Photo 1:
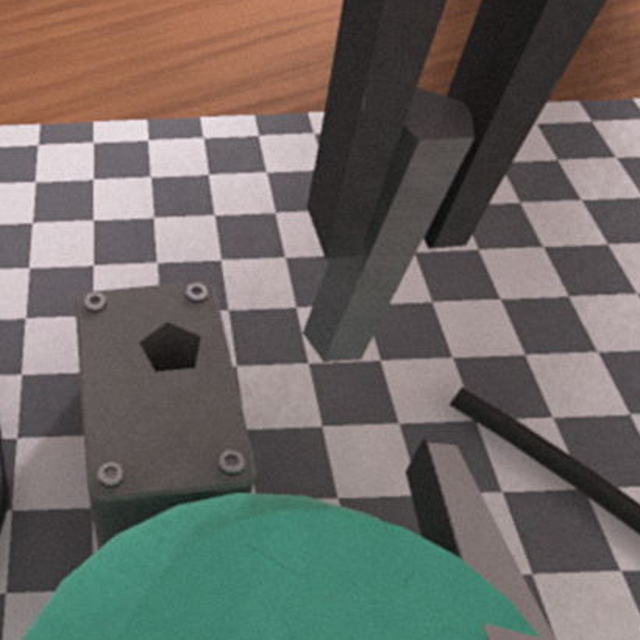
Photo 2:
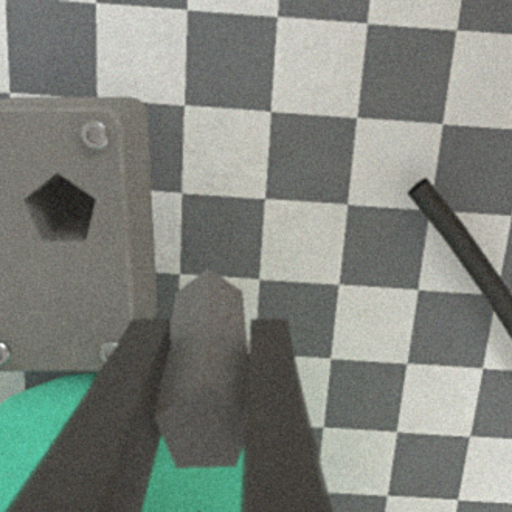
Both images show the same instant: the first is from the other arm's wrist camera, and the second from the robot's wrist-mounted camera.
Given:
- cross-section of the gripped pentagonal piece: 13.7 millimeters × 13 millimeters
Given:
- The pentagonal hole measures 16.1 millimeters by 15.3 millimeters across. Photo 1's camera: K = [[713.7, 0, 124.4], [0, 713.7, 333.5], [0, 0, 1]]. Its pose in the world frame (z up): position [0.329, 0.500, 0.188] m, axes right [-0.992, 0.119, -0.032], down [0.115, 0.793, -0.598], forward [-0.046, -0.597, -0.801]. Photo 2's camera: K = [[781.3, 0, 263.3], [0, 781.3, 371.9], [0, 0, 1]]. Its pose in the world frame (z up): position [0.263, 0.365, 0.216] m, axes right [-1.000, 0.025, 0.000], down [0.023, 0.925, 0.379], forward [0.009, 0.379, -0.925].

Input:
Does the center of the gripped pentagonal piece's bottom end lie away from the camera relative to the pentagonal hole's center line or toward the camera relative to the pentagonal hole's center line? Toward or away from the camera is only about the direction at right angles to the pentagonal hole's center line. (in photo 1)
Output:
toward

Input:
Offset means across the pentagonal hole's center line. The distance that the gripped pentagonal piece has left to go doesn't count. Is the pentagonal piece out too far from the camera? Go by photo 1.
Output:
No

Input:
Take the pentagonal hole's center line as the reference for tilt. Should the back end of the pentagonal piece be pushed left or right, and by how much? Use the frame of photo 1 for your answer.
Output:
Left, 3°

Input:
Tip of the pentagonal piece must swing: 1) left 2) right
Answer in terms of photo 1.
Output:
2
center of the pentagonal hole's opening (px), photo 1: [171, 347]
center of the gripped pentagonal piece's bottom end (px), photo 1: [335, 339]
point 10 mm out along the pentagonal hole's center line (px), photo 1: [172, 323]
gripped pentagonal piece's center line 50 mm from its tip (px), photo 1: [413, 159]
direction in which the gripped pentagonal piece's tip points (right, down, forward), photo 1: [-0.02, 0.60, 0.80]
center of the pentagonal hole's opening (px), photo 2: [61, 211]
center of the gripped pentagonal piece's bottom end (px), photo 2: [209, 302]
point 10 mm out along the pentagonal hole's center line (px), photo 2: [49, 220]
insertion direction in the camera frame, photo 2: [0.00, -0.38, 0.93]
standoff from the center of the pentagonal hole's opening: 18.9 mm
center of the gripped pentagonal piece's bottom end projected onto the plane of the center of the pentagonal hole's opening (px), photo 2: [214, 277]
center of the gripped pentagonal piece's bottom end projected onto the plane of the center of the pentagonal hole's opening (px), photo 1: [319, 385]

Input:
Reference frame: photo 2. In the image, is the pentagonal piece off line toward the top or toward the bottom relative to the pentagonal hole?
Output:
Toward the bottom

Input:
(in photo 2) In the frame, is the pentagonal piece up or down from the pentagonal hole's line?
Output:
It's down from the line in the frame.
